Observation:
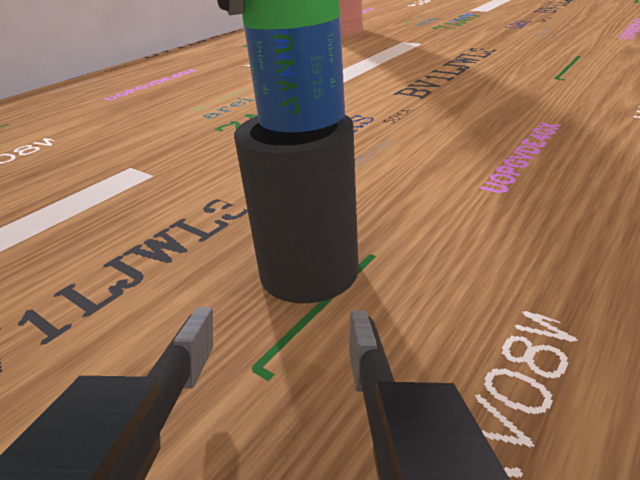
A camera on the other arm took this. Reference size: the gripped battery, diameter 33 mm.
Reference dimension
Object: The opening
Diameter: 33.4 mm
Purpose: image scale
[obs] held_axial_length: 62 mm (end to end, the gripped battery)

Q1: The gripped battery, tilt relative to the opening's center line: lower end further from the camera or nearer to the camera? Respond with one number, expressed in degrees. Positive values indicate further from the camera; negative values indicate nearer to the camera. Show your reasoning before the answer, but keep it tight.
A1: If it were straight, the gripped battery would be seen about 70° from end-on
It's seen about 71° from end-on
Its tail end leans 71 - 70 = 1° further from the camera, so its lower end points nearer to the camera
Answer: -1
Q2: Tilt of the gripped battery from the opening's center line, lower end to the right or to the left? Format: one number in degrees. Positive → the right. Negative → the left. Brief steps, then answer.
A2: Lower end at [301, 116]
30 mm back along its center line: [293, 32]
If it were straight, that would be at [293, 32]
The difference has a component of 0.4 px to the left
At about 2.9 px/mm, that's 0.4 / 2.9 = 0.1 mm
Its tail end leans asin(0.1 / 30) = 0° that way
Answer: 0
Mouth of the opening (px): [293, 127]
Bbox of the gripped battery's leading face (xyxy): [258, 102, 345, 133]
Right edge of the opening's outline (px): [337, 123]
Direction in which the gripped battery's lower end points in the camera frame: [0.08, 0.83, 0.55]
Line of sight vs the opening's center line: 69°
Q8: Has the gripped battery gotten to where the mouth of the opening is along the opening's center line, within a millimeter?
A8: No
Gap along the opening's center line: 3.6 mm
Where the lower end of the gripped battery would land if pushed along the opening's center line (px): [302, 125]
